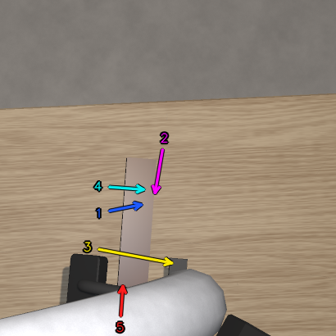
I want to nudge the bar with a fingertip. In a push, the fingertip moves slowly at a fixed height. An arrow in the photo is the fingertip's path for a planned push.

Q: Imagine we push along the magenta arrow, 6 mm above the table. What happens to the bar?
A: It slides along with almost no turn.
